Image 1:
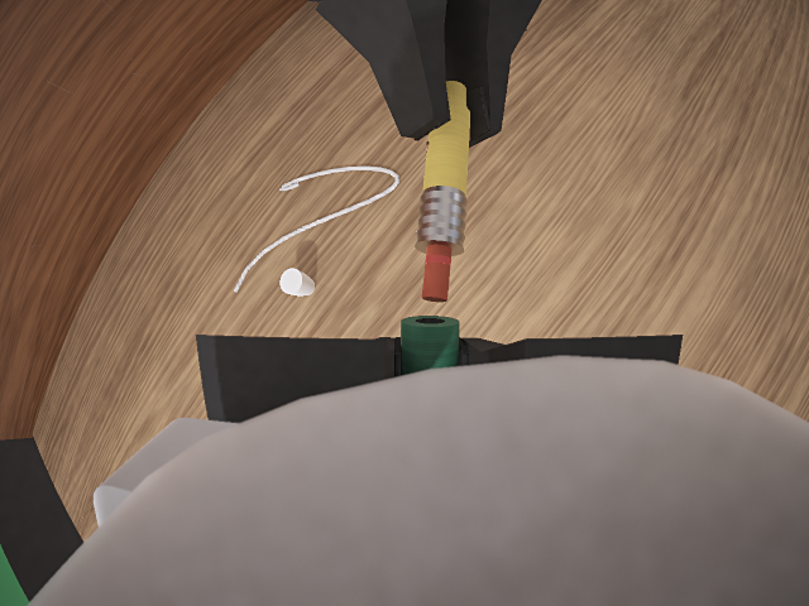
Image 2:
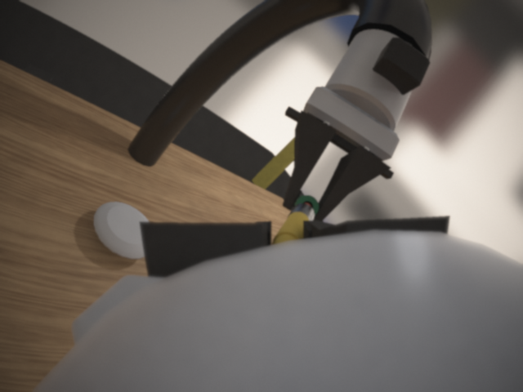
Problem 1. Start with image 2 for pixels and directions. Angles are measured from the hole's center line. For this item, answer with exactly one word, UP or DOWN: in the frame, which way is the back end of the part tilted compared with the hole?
DOWN

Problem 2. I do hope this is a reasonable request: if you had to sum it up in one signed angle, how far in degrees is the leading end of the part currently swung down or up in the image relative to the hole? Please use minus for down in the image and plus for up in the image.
+13°

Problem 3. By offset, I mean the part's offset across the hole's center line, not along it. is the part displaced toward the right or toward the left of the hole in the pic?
toward the left

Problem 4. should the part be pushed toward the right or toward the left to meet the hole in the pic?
toward the right

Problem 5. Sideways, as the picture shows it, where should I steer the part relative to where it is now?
Further right

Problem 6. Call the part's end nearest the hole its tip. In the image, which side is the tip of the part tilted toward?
Right

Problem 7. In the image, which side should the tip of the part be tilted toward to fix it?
Left

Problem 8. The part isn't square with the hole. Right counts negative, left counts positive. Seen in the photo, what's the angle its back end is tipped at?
15°
